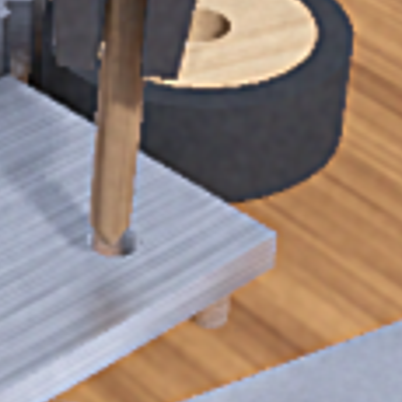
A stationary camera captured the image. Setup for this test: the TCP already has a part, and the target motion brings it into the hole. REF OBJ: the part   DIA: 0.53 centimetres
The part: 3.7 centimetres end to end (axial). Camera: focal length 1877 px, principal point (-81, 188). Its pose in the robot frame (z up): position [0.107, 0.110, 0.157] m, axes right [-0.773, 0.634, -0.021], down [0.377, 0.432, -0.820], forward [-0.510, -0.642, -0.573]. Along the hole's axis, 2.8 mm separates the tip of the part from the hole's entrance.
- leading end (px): (107, 241)
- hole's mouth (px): (113, 240)
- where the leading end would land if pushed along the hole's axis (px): (107, 259)
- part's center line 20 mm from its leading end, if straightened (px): (113, 105)
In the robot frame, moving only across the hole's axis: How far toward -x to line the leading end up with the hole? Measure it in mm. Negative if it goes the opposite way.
3.4
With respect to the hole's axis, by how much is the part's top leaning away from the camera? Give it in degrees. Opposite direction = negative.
1
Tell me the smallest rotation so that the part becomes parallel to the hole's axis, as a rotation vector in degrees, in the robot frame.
[1, 2, 0]
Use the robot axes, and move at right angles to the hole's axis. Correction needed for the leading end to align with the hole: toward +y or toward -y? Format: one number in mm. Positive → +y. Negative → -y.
-2.2
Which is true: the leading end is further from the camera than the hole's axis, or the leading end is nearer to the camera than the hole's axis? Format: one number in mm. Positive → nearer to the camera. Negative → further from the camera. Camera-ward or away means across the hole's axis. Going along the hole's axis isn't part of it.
4.0
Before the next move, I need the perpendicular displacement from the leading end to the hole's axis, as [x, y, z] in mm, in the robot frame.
[-3.4, -2.2, 0.0]
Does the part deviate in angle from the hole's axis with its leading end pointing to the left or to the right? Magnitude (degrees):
2 degrees left
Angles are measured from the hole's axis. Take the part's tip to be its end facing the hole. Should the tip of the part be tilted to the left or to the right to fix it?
The tip should be tilted to the right.
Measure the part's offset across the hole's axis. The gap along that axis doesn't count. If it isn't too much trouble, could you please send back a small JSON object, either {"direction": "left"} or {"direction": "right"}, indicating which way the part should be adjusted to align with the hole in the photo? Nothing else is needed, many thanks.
{"direction": "right"}
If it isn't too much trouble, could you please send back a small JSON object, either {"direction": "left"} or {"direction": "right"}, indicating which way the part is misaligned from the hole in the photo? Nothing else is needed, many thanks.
{"direction": "left"}
